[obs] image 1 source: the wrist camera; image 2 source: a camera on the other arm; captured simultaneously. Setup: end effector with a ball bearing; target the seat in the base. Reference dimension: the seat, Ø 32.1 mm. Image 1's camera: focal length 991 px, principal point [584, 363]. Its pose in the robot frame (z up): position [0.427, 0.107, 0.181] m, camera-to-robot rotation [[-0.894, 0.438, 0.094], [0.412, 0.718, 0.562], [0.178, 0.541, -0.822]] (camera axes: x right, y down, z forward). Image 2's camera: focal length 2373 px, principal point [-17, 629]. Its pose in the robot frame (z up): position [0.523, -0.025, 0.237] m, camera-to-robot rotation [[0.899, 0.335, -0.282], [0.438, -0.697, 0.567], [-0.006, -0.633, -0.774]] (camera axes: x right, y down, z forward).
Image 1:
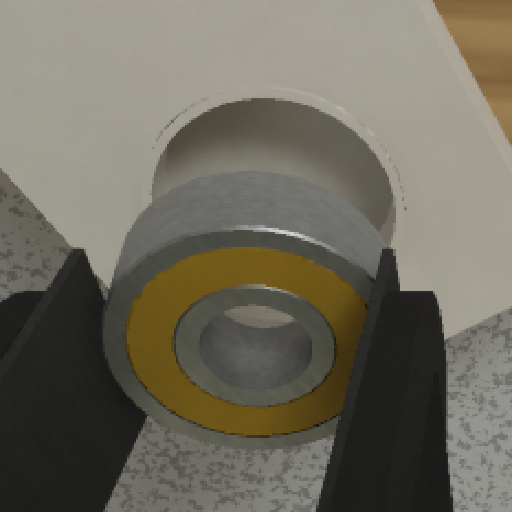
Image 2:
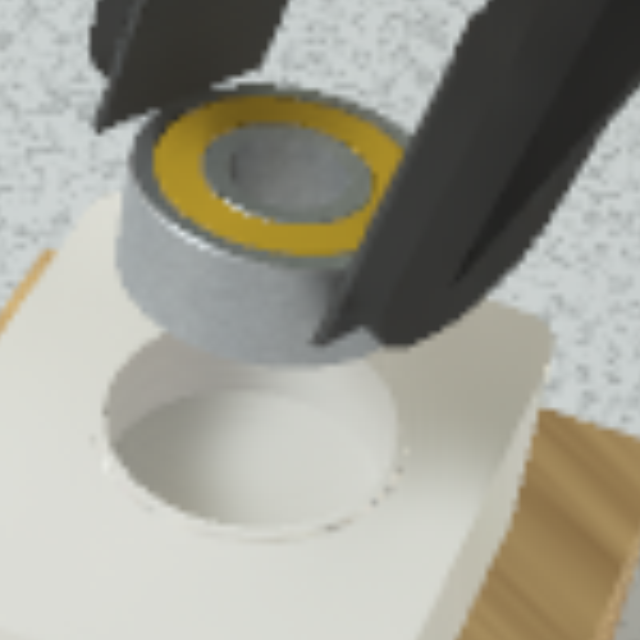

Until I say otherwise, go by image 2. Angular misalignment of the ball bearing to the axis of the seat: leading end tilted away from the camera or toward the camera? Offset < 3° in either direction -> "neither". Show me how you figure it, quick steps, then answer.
Leading end at [268, 268]
10 mm back along its center line: [284, 187]
If it were straight, that would be at [277, 192]
The difference has a component of 6.1 px away from the camera
At about 6.62 px/mm, that's 6.1 / 6.62 = 0.9 mm
Its tail end leans asin(0.9 / 10) = 5° that way, so its leading end points toward the camera
=> Toward
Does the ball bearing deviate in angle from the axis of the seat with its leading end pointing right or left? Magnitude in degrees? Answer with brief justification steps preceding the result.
Leading end at [268, 268]
10 mm back along its center line: [284, 187]
If it were straight, that would be at [277, 192]
The difference has a component of 6.8 px right
At about 10.18 px/mm, that's 6.8 / 10.18 = 0.7 mm
Its tail end leans asin(0.7 / 10) = 4° that way, so its leading end points left
=> Left, 4°
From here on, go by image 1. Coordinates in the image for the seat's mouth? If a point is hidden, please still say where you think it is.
[276, 212]
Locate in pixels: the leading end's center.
[262, 288]
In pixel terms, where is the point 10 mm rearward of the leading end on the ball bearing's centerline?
[257, 339]
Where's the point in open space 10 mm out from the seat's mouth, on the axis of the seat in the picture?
[270, 244]
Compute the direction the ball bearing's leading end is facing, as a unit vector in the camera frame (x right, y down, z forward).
[-0.19, -0.63, 0.75]
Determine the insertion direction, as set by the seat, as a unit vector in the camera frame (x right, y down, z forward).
[-0.18, -0.54, 0.82]
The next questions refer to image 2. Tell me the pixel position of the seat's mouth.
[250, 417]
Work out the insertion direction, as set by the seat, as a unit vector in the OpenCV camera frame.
[0.01, 0.63, 0.77]
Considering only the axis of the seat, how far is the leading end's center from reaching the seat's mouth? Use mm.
21.7 mm
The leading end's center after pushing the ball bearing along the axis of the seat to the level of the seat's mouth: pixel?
[251, 417]
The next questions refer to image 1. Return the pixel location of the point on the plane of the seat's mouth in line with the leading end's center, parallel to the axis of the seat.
[276, 212]
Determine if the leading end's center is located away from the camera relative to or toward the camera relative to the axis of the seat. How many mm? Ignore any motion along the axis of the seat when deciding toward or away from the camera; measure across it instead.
0.0 mm
